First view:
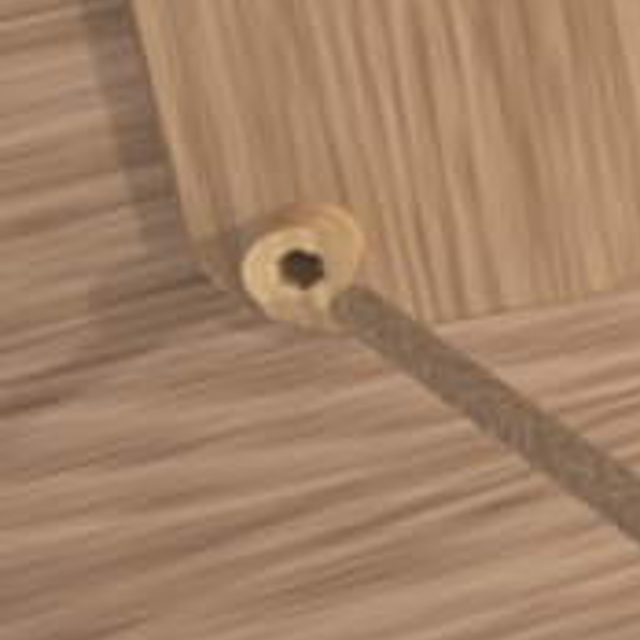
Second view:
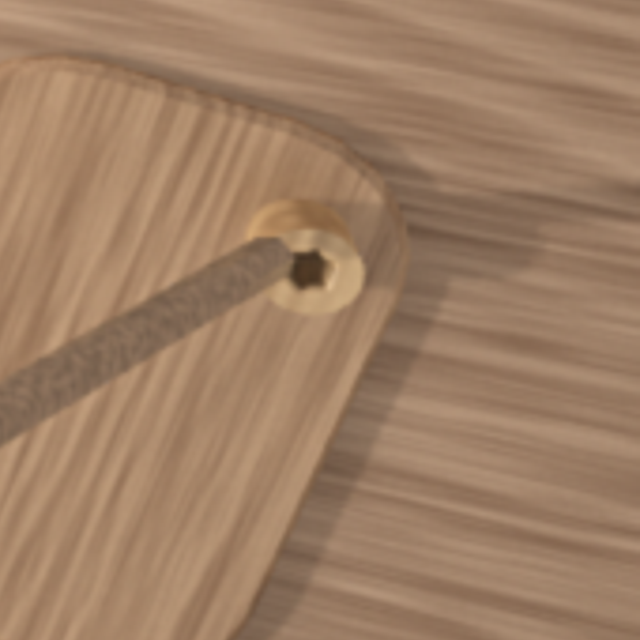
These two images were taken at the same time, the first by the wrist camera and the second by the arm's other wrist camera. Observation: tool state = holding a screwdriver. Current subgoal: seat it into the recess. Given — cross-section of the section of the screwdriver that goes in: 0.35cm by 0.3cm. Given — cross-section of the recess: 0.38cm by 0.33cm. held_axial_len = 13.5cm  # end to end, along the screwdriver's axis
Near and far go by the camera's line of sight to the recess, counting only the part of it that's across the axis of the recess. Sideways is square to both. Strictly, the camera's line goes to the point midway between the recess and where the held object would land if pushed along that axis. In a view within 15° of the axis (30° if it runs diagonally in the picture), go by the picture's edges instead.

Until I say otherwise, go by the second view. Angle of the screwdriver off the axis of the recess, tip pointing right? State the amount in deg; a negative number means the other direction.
+26

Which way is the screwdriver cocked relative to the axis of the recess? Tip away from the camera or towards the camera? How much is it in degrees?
Away, 19°

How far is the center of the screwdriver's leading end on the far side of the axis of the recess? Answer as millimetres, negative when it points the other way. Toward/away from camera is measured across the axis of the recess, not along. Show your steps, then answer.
The second view: tip at (273, 255), recess at (309, 271)
The first view: tip at (349, 302), recess at (298, 271)
Let g be the gap along the axis, d the offset away from the second view's camera, and s the offset to the right in the second view
s ≈ -2.1 mm
In the second view it looks -1.7 mm out along the axis: 0.5 g + 0.87 d + 0.01 s = -1.7
In the first view it looks 1.4 mm out along the axis: 0.48 g - 0.4 d + 0.78 s = 1.4
Solving: g = 3.2 mm, d = -3.8 mm
Final answer: -3.8
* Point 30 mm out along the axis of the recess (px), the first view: (212, 480)
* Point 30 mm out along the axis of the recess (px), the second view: (389, 495)
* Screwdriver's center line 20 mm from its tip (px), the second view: (158, 321)
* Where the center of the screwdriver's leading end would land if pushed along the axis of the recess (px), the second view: (267, 236)
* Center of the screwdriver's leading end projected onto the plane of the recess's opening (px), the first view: (355, 284)
